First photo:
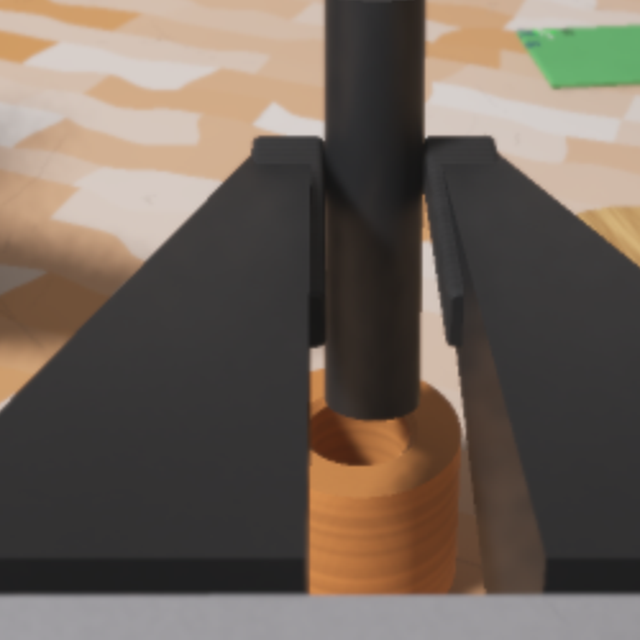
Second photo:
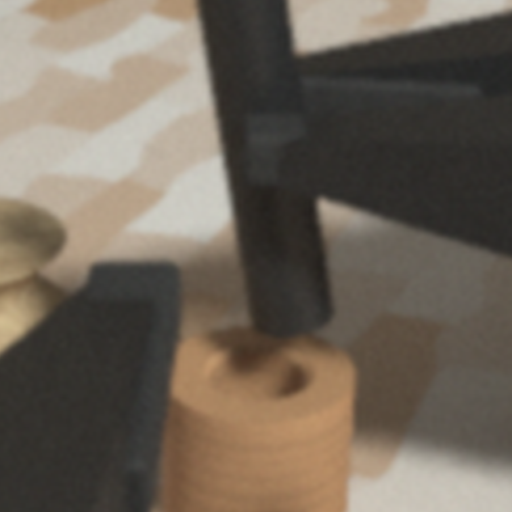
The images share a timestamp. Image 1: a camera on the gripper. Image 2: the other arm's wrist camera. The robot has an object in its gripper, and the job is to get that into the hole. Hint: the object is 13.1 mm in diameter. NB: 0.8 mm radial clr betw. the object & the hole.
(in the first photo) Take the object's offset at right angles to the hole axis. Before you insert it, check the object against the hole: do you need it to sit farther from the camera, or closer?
Farther

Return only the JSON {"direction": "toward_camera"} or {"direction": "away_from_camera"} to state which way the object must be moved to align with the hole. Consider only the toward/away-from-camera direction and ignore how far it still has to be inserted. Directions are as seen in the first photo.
{"direction": "away_from_camera"}

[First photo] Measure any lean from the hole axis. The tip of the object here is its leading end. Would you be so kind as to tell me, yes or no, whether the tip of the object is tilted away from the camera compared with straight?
No

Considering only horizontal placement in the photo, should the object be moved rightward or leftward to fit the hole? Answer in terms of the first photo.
It should be moved leftward.
